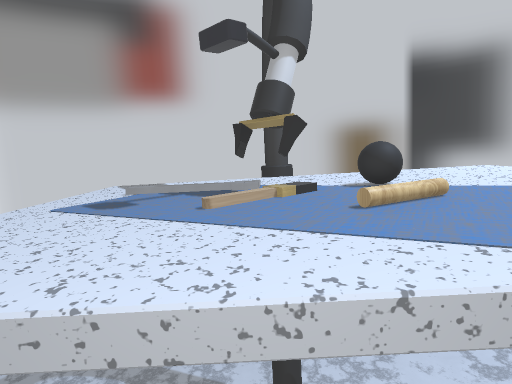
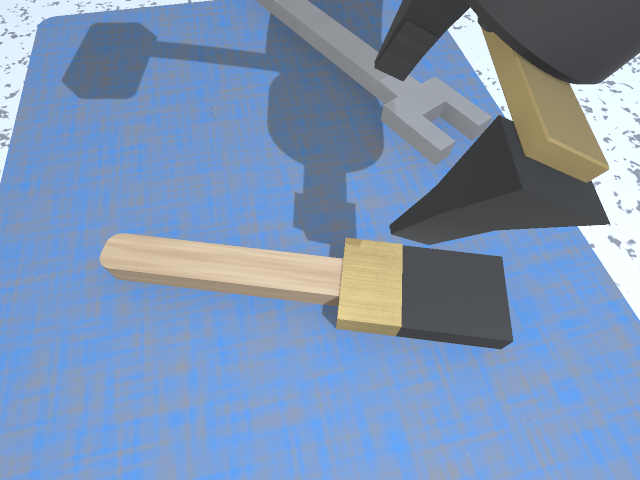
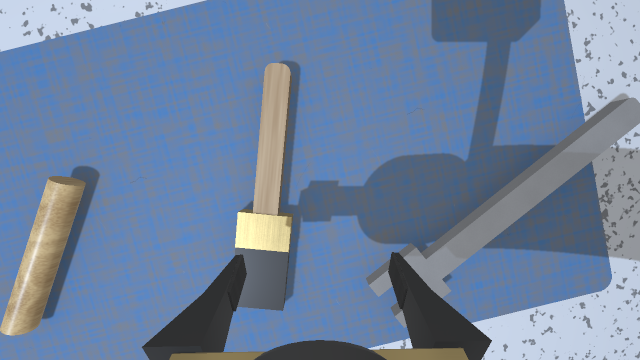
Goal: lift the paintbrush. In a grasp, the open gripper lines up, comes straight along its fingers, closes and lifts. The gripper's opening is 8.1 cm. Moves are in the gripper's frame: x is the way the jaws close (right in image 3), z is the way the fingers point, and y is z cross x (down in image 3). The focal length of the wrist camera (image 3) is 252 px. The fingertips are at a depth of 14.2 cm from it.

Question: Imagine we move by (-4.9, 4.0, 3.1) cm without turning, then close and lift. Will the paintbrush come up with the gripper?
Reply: Yes

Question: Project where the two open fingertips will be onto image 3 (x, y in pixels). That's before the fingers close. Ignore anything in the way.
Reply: (197, 270) and (306, 269)

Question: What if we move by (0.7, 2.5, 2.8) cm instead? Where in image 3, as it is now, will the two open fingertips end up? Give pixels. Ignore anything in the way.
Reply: (270, 258) and (384, 256)

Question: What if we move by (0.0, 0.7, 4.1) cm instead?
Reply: (260, 226) and (373, 224)

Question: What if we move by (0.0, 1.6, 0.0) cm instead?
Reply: (249, 283) and (386, 281)
